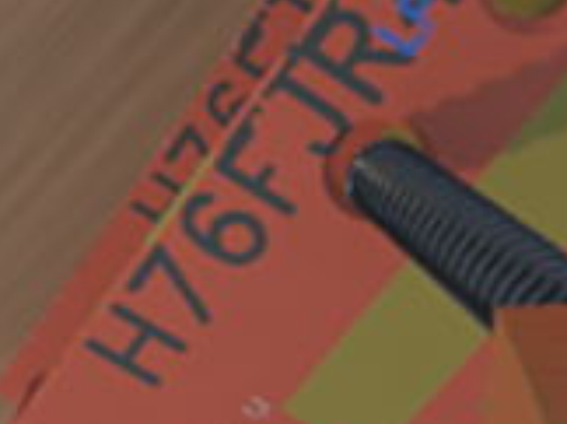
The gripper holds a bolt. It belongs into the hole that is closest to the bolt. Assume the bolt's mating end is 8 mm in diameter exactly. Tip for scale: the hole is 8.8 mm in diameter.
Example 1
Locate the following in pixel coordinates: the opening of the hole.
(379, 171)
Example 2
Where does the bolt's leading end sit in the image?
(382, 176)
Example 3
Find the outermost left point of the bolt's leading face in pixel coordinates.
(344, 189)
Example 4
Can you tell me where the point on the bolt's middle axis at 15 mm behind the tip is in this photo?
(457, 236)
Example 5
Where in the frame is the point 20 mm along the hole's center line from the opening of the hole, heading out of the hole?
(398, 270)
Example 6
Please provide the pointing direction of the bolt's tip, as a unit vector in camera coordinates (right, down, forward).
[-0.28, -0.36, 0.89]
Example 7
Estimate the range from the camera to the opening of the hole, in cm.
10.1 cm
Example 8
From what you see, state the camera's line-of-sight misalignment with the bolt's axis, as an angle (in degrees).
31
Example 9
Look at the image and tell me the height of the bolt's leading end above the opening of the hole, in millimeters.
1.6
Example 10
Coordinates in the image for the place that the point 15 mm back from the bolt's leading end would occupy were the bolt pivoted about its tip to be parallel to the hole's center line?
(397, 249)
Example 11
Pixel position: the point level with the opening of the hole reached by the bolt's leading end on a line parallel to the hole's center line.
(381, 169)
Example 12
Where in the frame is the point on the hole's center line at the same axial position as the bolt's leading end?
(380, 177)
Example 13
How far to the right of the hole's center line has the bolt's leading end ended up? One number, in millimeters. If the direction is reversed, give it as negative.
+0.2
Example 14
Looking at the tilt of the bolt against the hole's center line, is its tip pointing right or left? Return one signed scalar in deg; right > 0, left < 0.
-19
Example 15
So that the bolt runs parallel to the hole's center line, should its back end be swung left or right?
left
